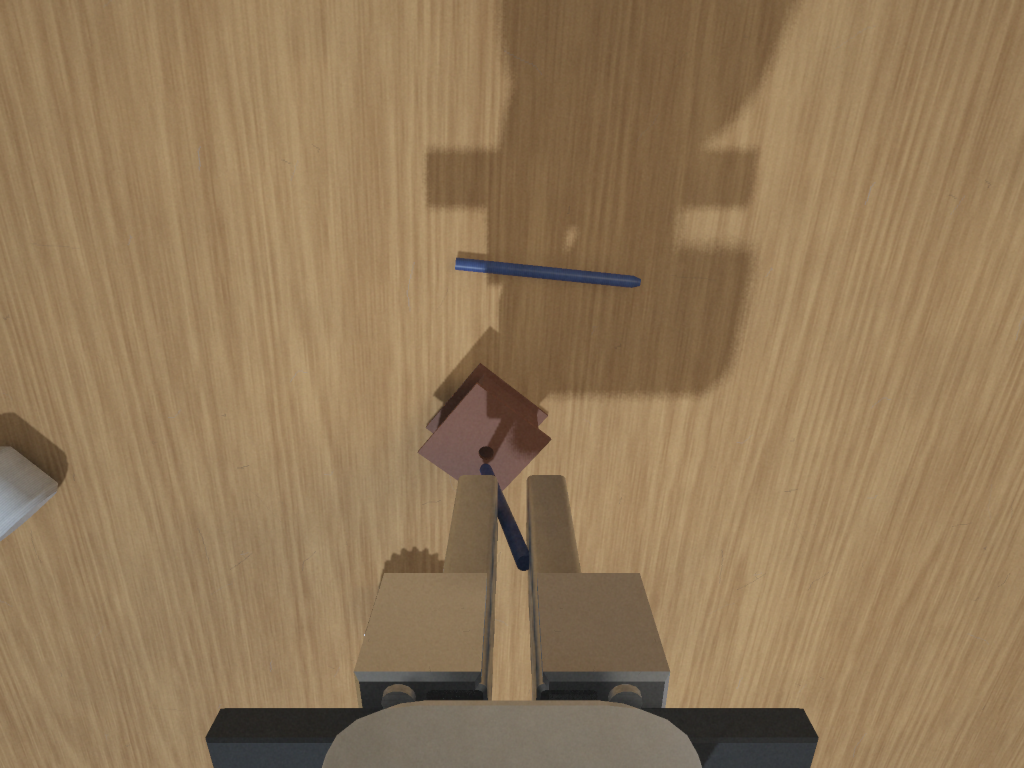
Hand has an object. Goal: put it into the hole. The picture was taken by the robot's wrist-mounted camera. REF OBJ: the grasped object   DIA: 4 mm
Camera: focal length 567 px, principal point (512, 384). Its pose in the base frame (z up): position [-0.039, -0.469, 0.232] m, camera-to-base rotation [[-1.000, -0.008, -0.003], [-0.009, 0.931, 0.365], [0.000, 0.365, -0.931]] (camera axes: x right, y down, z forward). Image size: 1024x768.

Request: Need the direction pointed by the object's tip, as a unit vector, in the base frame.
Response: [0.20, 0.14, -0.97]
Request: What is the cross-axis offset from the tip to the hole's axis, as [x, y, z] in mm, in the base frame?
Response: [-0.5, -4.2, 0.0]
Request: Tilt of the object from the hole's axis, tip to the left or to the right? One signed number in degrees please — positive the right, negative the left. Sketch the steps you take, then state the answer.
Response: Tip at (484, 466)
50 mm back along its center line: (515, 540)
If it were straight, that would be at (475, 566)
The difference has a component of 37.0 px to the right
At about 3.98 px/mm, that's 37.0 / 3.98 = 9.3 mm
Its back end leans asin(9.3 / 50) = 11° that way, so its tip points to the left
=> -11
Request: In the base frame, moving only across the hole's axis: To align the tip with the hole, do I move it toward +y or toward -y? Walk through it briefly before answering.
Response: Move to the right ≈ 0.1 mm, along [-1.00, 0.09, 0.00]
Move away from the viewer ≈ -4.2 mm, along [0.09, 1.00, 0.00]
y: 0.1 × 0.09 + -4.2 × 1.0 = -4.2 mm
=> -y
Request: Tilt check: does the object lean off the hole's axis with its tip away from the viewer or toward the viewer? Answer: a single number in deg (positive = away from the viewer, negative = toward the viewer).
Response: 9
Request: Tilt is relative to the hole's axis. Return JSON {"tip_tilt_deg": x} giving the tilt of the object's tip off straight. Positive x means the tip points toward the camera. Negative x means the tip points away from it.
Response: {"tip_tilt_deg": -9}
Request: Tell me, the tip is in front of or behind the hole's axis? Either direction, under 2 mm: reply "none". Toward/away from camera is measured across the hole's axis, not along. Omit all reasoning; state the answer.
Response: Behind
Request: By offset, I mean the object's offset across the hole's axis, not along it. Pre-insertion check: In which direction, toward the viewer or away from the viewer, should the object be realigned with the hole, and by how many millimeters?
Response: Toward the viewer, 4.2 mm
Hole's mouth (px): (486, 453)
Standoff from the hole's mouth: 1.9 mm
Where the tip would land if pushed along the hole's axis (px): (484, 464)
